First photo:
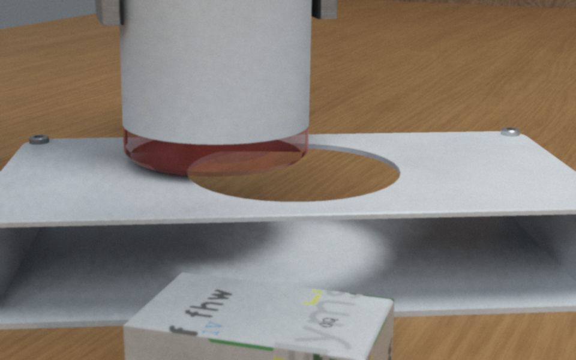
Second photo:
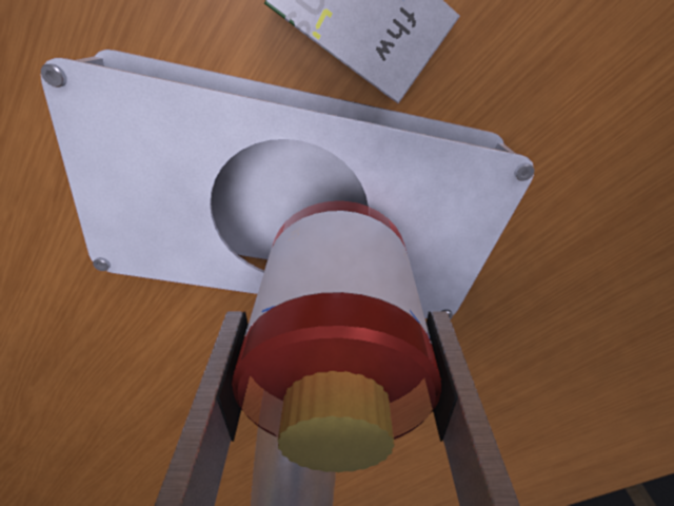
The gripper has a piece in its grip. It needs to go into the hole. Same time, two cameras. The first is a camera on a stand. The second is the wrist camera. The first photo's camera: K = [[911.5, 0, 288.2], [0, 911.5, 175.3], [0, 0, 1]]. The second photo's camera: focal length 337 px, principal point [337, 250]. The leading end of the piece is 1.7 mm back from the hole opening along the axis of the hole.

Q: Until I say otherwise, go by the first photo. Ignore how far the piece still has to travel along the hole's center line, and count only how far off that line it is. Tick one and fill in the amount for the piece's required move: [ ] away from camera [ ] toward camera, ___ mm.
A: Toward camera, 14.5 mm

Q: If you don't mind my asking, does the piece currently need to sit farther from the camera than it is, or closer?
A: closer
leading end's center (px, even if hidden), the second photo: [338, 258]
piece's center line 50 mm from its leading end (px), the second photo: [337, 347]
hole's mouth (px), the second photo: [290, 218]
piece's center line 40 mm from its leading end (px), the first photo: [216, 30]

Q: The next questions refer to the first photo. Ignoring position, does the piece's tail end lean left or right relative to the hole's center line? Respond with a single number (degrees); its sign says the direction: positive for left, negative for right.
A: -1
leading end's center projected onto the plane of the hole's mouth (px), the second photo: [338, 256]
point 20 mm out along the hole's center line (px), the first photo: [294, 107]
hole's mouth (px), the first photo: [293, 169]
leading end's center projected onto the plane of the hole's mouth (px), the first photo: [216, 158]
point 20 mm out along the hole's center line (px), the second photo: [284, 244]
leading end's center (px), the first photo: [216, 153]

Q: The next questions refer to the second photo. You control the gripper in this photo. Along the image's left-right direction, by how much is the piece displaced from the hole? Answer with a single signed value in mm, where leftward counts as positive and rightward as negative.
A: -22.7 mm

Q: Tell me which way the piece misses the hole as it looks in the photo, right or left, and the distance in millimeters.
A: Right, 22.7 millimeters
